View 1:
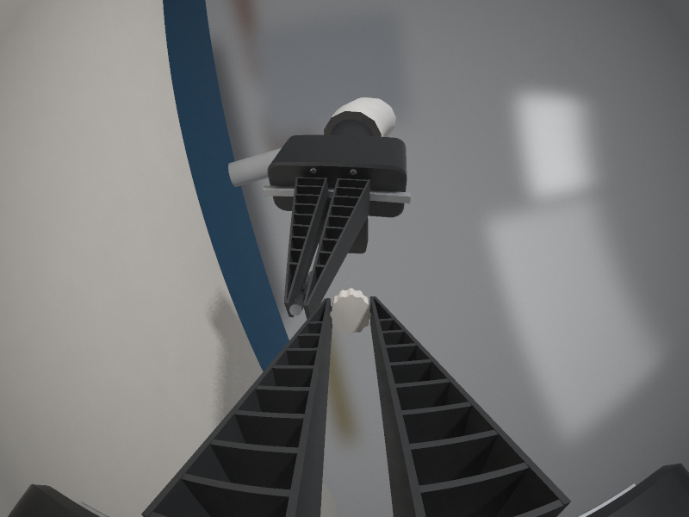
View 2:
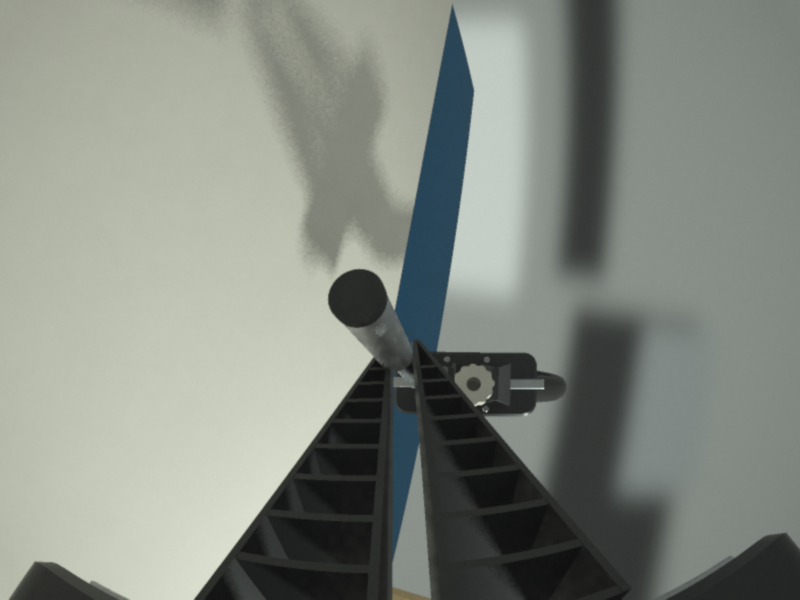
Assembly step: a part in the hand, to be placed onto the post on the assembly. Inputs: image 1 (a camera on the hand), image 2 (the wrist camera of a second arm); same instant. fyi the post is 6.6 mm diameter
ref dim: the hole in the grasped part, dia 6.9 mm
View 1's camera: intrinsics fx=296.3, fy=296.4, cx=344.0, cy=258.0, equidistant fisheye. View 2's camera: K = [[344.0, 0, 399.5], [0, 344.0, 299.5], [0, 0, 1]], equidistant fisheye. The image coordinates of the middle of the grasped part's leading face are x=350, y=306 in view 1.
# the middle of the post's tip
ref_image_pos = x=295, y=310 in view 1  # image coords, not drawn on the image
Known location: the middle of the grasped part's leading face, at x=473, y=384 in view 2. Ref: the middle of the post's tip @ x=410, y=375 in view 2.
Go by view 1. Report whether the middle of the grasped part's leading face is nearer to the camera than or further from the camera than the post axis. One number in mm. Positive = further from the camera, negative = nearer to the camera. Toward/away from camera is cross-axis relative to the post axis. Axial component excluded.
-12.2
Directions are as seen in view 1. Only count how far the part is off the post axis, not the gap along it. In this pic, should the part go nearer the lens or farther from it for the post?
Farther
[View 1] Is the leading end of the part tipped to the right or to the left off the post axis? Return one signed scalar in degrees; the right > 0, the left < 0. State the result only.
0
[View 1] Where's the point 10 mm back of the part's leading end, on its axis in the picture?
x=350, y=312
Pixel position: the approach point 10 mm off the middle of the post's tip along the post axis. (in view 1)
x=292, y=315
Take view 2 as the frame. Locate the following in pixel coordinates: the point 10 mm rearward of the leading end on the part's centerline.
x=472, y=387
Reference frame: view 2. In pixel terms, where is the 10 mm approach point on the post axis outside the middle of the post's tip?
x=412, y=379
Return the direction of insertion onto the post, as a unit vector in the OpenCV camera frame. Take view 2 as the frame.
[-0.15, -0.39, -0.91]
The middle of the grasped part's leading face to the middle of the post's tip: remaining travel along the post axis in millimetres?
5.0 mm
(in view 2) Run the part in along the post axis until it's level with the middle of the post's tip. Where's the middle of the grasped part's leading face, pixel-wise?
x=474, y=382
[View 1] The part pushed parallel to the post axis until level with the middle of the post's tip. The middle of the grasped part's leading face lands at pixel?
x=350, y=304
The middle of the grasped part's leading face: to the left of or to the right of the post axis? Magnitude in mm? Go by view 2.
29.7 mm right
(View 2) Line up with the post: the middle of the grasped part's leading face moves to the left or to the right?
left
